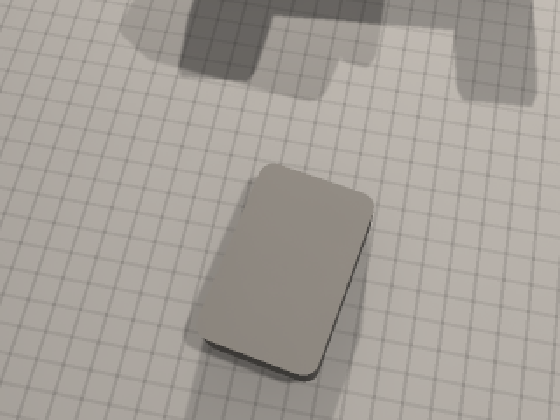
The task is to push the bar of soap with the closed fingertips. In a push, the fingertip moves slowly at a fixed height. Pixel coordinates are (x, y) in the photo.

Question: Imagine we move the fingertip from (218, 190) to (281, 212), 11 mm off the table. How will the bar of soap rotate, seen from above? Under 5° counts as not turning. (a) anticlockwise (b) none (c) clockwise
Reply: c
